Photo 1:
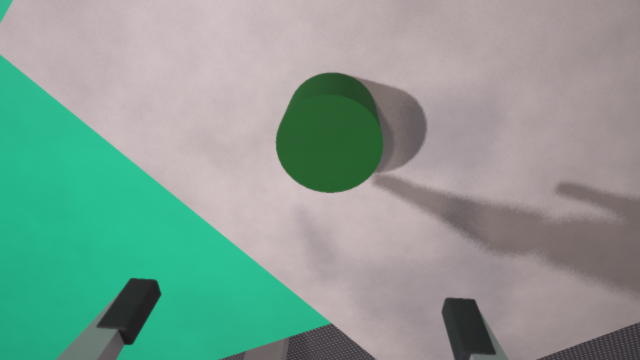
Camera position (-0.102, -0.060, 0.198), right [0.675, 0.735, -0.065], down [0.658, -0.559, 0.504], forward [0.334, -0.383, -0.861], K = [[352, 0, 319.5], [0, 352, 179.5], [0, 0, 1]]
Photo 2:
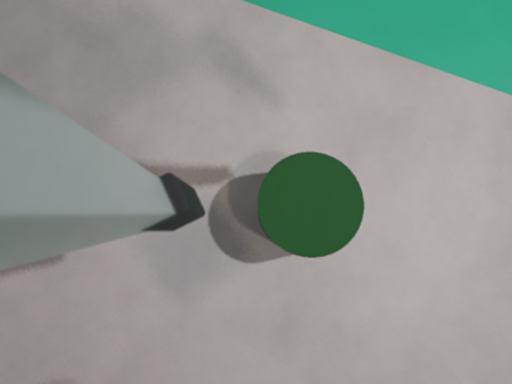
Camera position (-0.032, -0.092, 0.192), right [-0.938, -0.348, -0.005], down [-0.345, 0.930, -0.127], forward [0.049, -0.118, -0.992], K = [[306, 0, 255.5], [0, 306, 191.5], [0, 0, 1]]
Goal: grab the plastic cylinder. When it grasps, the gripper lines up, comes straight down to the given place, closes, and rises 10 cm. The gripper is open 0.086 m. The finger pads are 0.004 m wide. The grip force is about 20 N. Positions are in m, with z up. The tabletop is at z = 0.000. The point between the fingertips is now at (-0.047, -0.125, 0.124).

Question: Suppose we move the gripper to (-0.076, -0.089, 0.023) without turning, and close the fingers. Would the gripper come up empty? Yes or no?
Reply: Yes

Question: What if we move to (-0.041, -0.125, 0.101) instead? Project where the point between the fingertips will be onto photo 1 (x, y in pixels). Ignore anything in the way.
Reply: (318, 254)

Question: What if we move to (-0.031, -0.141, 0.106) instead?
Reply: (305, 299)
